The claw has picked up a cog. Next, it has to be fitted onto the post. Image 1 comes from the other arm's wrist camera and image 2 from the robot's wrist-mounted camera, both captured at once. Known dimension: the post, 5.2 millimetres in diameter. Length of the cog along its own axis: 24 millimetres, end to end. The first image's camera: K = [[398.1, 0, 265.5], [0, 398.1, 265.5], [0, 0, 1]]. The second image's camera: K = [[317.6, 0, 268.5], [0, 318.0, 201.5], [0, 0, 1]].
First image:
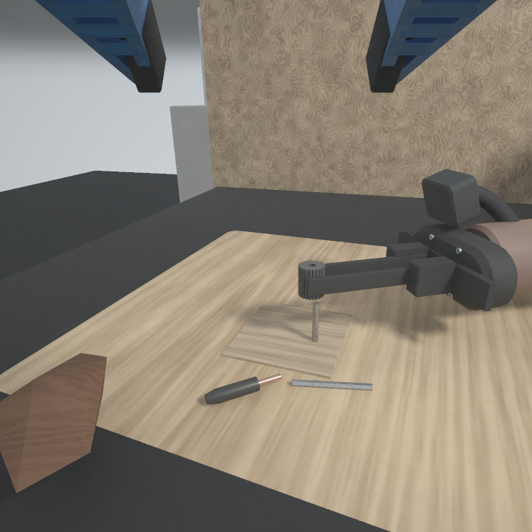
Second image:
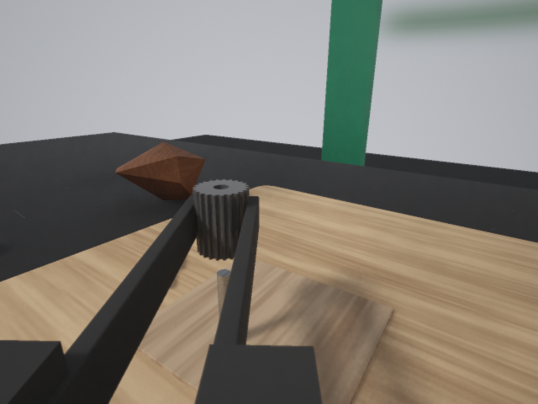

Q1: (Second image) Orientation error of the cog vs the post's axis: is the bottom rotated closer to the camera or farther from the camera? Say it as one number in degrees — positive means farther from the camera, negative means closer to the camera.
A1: 0
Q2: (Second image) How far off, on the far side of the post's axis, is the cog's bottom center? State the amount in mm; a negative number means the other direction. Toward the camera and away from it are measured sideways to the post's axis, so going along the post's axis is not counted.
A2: 4.1
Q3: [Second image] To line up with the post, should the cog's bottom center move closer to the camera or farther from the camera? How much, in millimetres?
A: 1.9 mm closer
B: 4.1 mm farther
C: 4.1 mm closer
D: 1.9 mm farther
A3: C
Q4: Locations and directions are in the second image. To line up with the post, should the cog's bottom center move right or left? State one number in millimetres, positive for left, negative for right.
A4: 0.5
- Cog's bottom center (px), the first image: [311, 294]
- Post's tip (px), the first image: [316, 303]
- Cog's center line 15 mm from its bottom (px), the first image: [311, 276]
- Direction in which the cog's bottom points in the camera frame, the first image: [0.02, 0.92, 0.39]
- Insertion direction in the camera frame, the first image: [0.02, 0.92, 0.39]
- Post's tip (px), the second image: [223, 272]
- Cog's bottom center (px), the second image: [223, 247]
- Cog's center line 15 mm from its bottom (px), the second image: [222, 210]
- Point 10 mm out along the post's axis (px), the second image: [222, 248]
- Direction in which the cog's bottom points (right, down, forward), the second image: [-0.01, 0.94, 0.33]
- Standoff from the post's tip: 8.4 mm
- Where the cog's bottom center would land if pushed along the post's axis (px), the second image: [224, 266]
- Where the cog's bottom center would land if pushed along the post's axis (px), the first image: [310, 304]
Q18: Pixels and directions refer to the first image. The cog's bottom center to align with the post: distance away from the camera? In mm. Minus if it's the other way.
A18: 1.6
